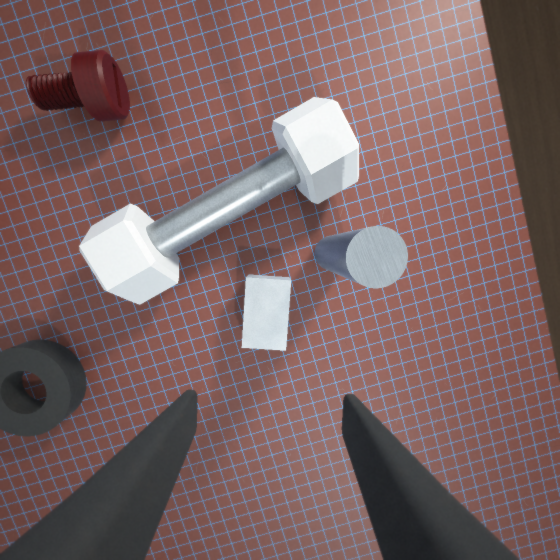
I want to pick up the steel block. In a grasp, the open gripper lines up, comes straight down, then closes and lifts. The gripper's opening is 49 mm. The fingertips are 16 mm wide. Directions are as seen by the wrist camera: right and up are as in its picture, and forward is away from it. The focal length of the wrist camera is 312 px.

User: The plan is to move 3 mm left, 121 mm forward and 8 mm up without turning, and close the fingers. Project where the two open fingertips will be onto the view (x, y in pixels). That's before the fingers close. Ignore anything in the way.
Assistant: (237, 329) and (305, 331)

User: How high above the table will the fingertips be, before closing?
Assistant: 12 mm

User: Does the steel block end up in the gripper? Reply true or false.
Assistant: true
